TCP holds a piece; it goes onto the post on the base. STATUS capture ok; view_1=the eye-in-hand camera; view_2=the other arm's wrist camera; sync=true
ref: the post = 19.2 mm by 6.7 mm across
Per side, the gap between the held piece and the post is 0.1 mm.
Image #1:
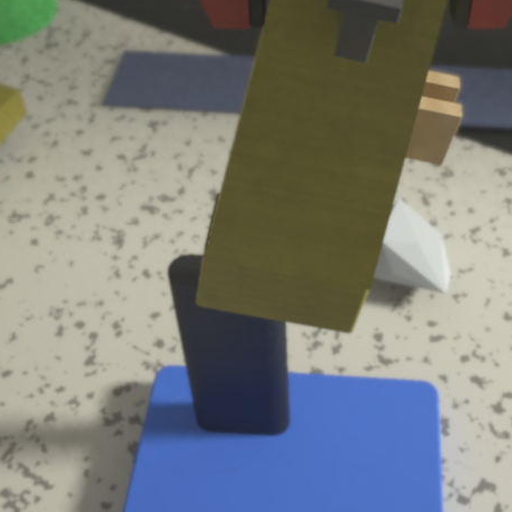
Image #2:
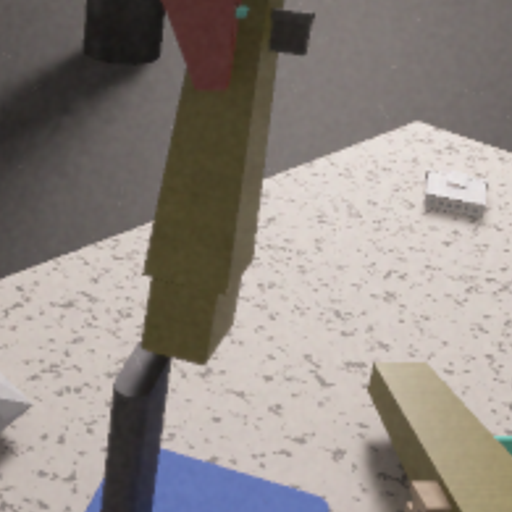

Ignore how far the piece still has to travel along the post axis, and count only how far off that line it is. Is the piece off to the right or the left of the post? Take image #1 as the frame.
It's off to the right.

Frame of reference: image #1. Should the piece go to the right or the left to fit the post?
It should go to the left.

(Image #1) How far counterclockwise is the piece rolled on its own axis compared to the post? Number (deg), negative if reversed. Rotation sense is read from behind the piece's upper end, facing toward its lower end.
-1

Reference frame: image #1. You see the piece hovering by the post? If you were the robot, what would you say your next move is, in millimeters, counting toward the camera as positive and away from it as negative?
-7.0 mm

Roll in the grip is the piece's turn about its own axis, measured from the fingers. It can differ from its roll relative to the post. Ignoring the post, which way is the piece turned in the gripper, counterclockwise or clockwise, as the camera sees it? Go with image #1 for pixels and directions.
It's turned clockwise in the gripper.

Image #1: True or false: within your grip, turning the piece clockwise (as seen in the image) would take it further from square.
True

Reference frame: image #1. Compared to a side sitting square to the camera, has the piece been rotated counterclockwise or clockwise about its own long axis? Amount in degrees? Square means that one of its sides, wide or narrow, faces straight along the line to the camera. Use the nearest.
counterclockwise, 5°

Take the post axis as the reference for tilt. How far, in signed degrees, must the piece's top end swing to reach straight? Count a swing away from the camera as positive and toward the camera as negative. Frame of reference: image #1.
+2°

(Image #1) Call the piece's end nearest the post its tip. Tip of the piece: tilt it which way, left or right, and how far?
11° to the right

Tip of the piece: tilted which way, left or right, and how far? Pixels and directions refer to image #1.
11° to the left
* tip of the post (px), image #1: [225, 271]
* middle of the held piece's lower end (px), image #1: [278, 290]
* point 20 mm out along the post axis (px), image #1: [215, 184]
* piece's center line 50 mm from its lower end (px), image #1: [349, 23]
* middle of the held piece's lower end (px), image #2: [188, 336]
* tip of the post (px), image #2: [144, 366]
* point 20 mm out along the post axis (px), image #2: [155, 267]
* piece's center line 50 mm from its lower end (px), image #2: [233, 63]
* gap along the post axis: 2.6 mm
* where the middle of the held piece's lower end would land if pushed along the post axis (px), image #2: [187, 348]
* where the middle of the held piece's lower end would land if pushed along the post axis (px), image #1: [279, 301]

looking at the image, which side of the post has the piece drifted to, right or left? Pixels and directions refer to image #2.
right

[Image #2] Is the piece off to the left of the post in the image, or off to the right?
It's off to the right.
